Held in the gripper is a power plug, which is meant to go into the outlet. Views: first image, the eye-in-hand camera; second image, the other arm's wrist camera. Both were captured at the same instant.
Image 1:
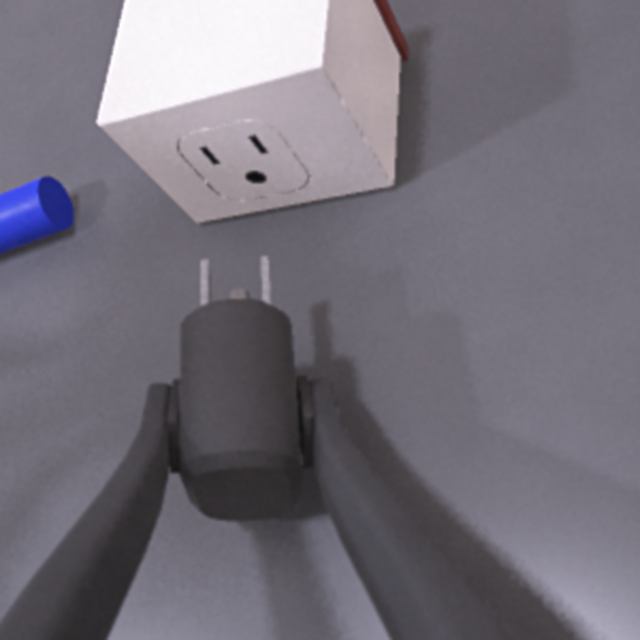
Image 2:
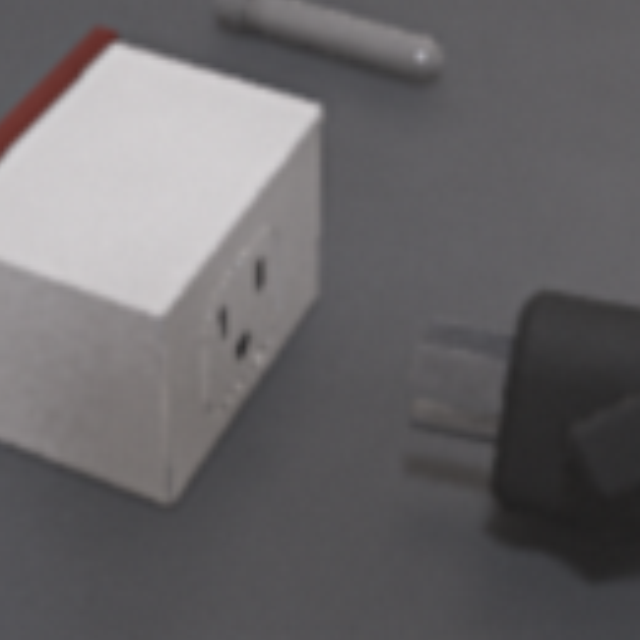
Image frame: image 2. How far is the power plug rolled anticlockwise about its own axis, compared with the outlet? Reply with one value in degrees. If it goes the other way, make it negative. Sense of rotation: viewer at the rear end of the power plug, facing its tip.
-24
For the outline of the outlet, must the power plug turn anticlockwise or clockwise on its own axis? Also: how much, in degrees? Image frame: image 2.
anticlockwise, 24 degrees
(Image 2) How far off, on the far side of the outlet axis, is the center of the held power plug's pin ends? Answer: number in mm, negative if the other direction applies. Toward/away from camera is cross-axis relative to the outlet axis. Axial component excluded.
1.9
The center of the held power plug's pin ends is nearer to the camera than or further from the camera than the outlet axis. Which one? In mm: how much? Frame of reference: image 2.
further, 1.9 mm
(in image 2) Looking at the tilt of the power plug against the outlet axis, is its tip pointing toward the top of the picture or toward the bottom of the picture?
down
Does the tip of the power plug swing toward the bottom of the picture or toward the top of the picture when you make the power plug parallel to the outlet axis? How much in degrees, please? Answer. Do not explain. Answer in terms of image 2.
up, 8 degrees
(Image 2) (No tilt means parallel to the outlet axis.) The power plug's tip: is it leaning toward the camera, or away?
toward
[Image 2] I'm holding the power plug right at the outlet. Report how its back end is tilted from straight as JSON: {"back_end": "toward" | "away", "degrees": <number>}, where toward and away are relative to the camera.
{"back_end": "away", "degrees": 6}
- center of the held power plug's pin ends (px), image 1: [237, 278]
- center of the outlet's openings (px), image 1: [244, 163]
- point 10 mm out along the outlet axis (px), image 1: [239, 199]
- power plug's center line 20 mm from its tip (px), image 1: [239, 358]
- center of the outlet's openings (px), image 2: [242, 320]
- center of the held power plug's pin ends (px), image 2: [415, 378]
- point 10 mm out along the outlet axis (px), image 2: [297, 340]
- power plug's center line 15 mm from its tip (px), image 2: [508, 397]
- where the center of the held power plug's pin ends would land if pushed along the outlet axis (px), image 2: [246, 319]
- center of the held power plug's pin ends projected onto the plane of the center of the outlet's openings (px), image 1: [252, 164]
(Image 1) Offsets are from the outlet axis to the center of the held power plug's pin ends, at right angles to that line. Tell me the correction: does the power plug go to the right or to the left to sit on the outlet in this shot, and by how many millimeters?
To the left, 1.9 millimeters
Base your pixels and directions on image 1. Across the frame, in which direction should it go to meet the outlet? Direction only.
left
